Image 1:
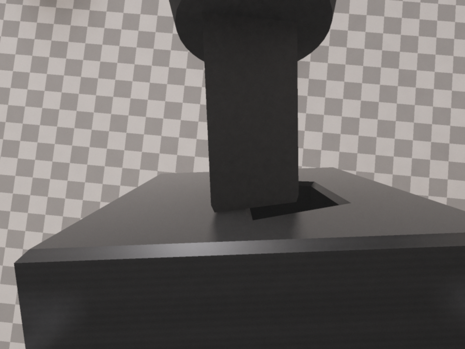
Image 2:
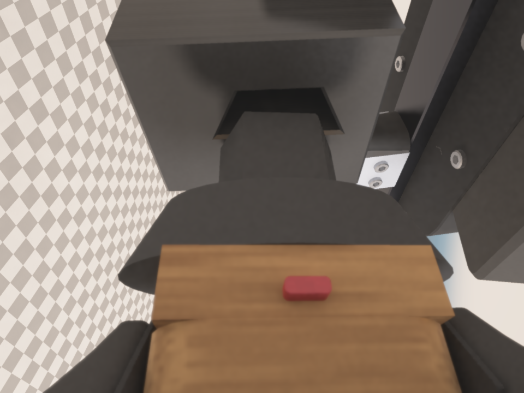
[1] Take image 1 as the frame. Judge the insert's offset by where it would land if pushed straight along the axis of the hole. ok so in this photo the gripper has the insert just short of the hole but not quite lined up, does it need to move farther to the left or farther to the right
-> farther to the right
